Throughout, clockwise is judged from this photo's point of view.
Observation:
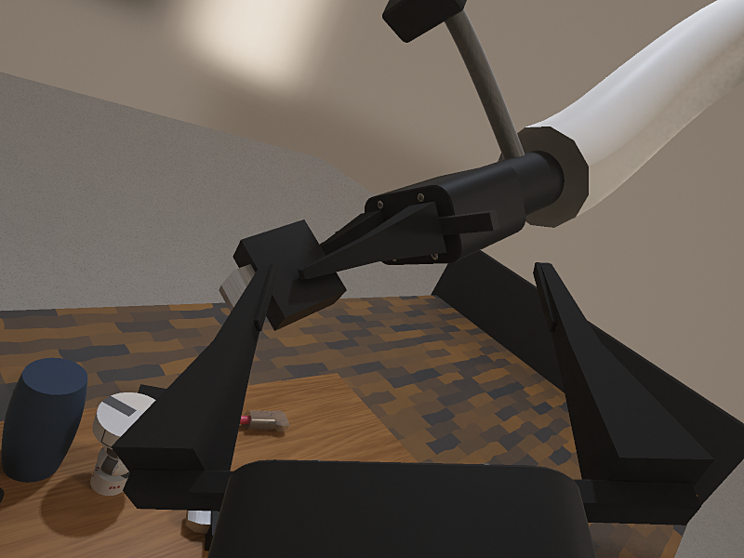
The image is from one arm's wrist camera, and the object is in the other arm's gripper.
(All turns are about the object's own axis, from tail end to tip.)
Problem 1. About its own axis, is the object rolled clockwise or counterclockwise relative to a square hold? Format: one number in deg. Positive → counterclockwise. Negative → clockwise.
+28

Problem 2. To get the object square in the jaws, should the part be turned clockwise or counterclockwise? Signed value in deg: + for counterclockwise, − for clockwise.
-28
